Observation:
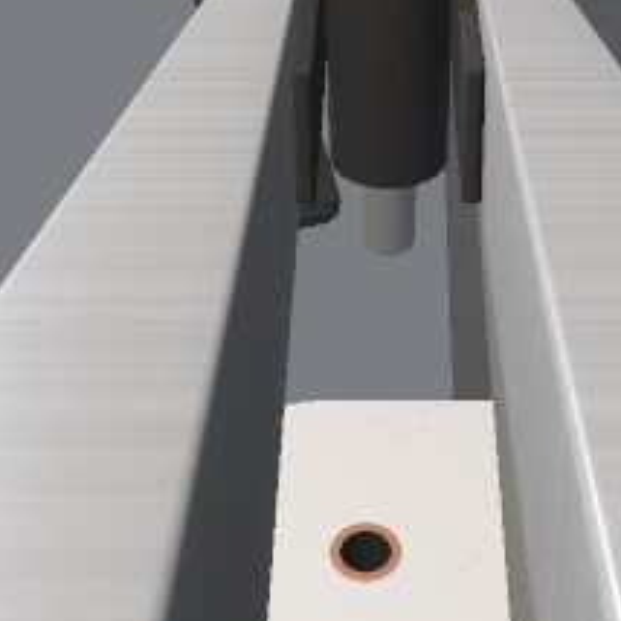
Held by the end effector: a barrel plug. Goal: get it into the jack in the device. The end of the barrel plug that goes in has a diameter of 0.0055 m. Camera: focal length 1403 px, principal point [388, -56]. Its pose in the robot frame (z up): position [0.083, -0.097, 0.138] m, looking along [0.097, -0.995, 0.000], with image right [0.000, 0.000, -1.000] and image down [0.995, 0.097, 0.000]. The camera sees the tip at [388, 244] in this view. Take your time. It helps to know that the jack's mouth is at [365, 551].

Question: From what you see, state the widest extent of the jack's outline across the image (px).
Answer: 52 px

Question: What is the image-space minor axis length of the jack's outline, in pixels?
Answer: 42 px

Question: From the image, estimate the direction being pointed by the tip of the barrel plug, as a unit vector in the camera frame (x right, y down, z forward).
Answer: [0.00, 0.91, 0.42]

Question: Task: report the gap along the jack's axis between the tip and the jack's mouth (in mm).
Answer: 44.5 mm

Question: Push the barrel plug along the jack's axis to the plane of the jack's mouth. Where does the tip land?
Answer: [388, 555]

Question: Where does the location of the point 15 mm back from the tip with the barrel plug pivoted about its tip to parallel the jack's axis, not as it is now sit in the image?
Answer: [388, 121]

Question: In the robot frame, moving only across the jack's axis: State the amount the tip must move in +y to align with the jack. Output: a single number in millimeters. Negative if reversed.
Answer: -0.6

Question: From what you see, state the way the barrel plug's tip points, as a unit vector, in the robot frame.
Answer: [0.95, -0.33, 0.00]

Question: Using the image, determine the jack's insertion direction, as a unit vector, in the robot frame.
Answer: [0.95, -0.33, 0.00]

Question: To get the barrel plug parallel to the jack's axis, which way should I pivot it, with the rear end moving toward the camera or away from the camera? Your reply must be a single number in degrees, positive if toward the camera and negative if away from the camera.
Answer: 0

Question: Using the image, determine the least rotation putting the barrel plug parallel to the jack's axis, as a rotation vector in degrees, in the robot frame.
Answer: [0, 0, 0]
